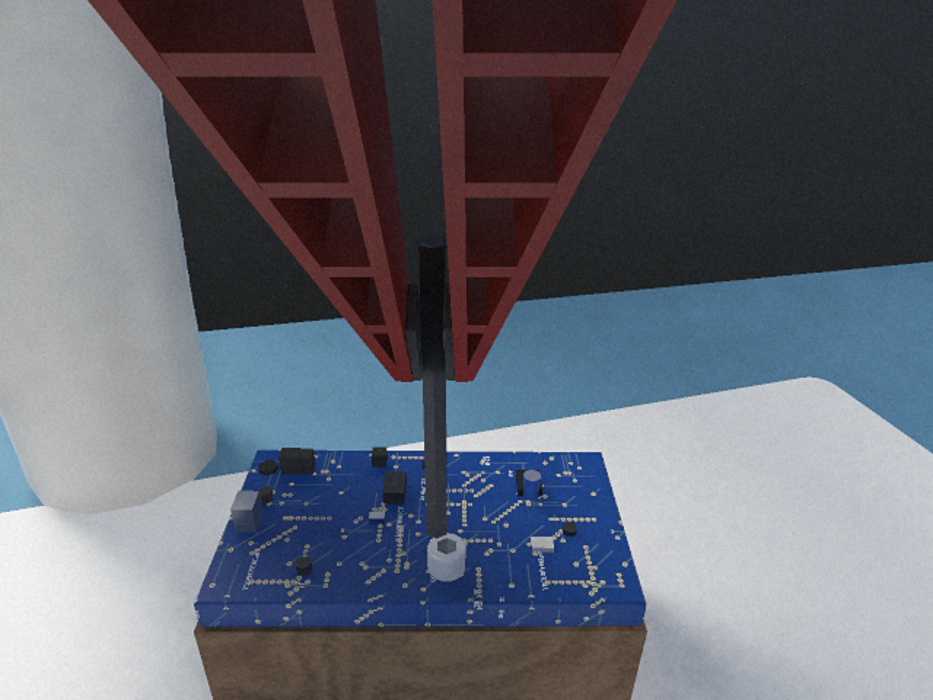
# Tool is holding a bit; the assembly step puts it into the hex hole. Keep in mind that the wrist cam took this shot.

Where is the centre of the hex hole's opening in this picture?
(446, 546)
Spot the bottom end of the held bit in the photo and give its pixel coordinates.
(437, 531)
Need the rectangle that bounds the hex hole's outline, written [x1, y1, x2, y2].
[437, 538, 456, 554]
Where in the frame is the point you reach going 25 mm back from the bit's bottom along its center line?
(435, 452)
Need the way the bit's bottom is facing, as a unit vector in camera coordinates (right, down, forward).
[-0.01, 0.85, 0.52]
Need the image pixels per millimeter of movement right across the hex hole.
3.8
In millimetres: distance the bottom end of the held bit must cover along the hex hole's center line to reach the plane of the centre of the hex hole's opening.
11.3 mm
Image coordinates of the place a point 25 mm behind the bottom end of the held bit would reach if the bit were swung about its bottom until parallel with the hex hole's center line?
(436, 451)
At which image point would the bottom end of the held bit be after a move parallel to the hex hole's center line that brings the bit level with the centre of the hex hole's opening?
(437, 563)
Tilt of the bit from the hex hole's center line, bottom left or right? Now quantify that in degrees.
0.6 deg right
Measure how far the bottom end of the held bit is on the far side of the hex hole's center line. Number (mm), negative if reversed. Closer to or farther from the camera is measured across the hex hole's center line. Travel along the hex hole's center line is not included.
-5.7
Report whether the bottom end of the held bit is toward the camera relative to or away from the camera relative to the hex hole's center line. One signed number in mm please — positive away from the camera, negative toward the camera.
-5.7
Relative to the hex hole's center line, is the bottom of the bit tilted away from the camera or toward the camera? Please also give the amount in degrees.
1.1 deg away
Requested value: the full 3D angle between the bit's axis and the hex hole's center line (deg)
1.3
